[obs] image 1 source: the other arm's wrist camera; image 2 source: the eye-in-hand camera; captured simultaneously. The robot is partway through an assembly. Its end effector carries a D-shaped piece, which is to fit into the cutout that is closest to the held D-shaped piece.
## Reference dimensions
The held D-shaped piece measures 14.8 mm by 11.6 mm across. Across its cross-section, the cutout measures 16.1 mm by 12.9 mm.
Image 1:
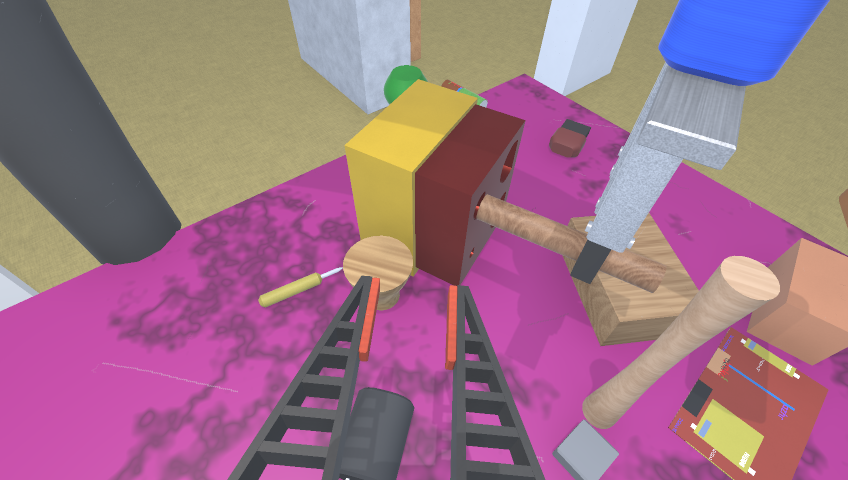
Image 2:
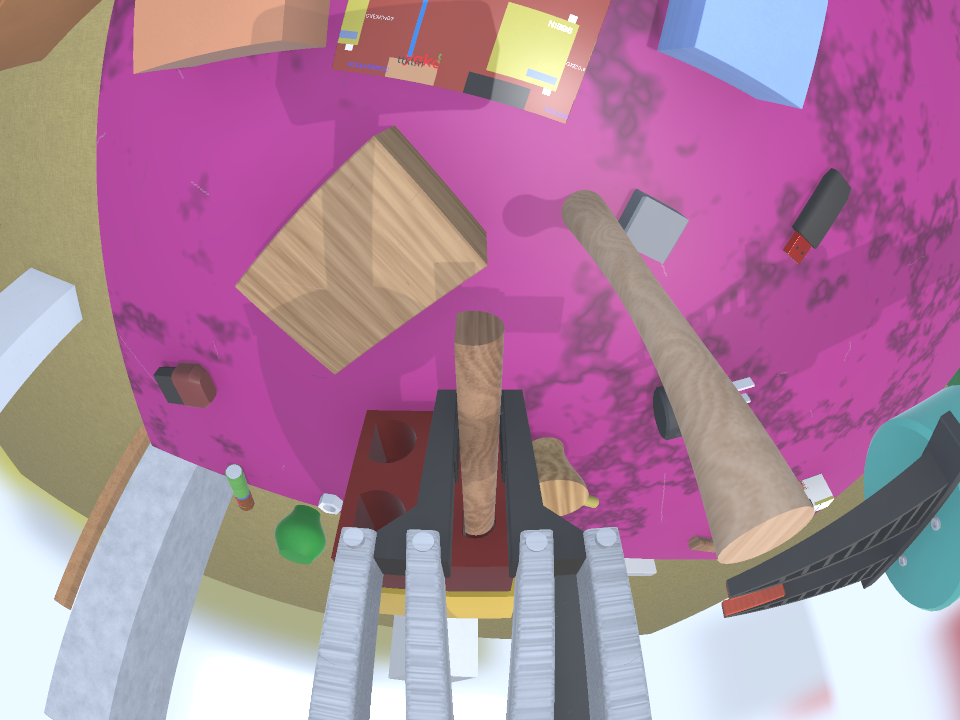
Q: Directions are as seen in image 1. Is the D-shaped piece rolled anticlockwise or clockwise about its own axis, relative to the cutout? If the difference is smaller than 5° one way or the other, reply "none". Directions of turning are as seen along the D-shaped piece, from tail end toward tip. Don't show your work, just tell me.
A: none

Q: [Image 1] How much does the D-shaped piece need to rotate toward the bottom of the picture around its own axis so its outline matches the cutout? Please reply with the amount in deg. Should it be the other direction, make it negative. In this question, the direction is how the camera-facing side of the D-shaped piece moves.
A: 0

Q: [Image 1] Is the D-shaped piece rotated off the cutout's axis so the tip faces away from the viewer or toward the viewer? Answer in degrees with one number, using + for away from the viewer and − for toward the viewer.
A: 0

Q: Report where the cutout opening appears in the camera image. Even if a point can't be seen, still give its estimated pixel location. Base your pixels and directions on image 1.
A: [480, 205]

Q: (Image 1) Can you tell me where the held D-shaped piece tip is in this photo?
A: [482, 206]

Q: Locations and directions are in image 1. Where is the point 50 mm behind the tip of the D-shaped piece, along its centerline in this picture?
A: [571, 243]

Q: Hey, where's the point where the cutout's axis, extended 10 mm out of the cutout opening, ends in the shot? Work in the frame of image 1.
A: [497, 212]

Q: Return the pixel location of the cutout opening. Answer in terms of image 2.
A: [475, 520]

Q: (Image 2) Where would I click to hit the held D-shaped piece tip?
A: [476, 519]

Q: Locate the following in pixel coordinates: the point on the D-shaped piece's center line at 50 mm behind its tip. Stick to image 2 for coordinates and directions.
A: [474, 442]

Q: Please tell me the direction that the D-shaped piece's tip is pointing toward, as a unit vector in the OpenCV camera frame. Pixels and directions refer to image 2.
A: [0.00, 0.78, 0.63]

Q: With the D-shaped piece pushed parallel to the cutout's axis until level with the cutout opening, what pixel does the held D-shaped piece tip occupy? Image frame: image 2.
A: [476, 521]

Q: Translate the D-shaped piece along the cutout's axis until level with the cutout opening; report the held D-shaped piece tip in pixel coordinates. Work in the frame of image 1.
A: [480, 205]
